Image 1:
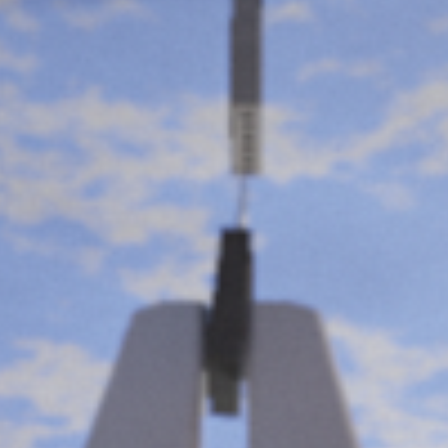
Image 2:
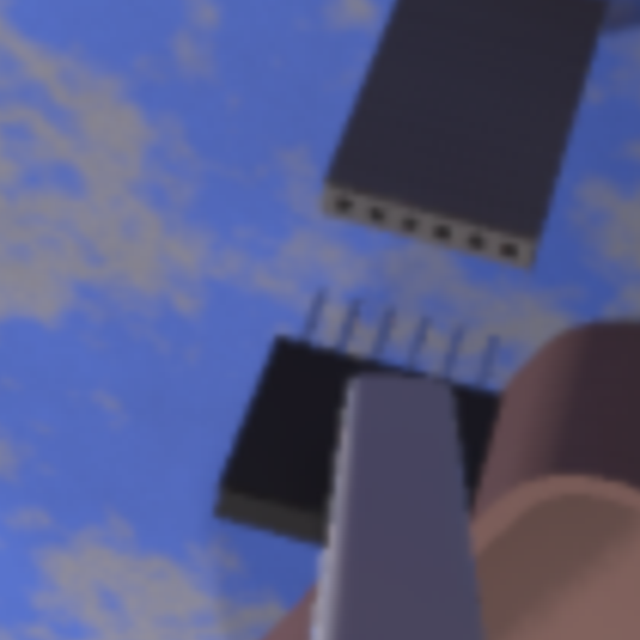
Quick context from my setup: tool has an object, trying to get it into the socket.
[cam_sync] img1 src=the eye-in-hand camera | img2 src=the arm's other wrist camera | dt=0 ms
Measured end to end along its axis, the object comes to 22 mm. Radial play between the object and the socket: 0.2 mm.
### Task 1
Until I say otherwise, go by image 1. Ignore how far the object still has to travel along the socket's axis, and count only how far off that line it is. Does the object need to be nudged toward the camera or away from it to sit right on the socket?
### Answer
Away from it

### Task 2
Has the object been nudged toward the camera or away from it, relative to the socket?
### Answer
Toward it

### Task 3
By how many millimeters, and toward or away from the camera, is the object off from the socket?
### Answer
0.8 mm toward the camera.

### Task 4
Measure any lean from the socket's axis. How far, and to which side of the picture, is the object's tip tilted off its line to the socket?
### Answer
6° to the right

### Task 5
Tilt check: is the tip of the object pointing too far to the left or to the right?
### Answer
right
